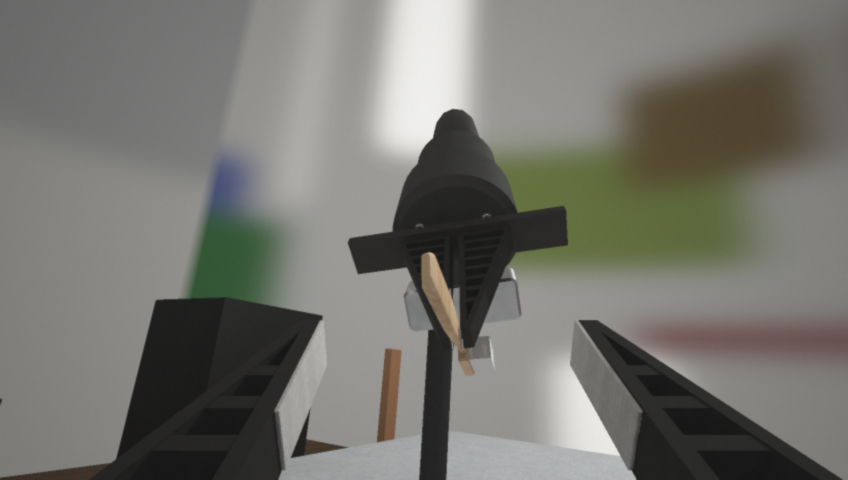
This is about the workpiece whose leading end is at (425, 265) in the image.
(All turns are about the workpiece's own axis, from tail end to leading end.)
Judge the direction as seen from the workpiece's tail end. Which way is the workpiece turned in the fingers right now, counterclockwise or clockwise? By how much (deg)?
1.7° counterclockwise
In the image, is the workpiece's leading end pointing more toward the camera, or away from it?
toward
